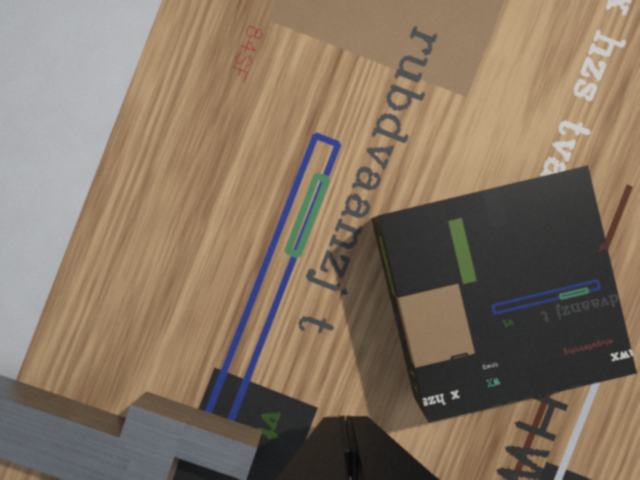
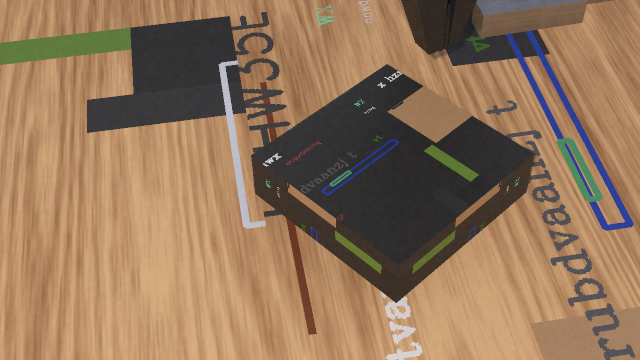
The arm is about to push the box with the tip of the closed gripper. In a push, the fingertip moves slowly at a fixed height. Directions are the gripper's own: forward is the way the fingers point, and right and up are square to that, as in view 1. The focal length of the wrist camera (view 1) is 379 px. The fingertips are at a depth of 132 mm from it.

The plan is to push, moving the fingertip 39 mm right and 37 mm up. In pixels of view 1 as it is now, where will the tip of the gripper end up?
(455, 319)

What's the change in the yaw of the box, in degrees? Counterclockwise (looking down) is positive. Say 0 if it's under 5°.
0
